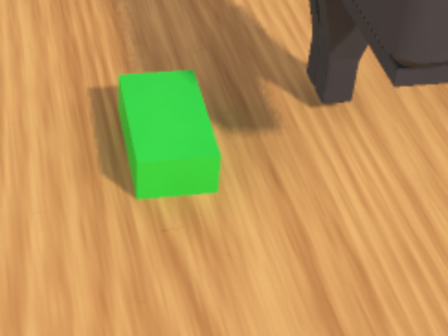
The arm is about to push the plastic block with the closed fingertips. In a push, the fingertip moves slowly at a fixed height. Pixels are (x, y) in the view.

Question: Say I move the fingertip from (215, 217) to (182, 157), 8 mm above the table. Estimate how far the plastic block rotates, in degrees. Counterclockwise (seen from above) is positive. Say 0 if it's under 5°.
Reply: 0
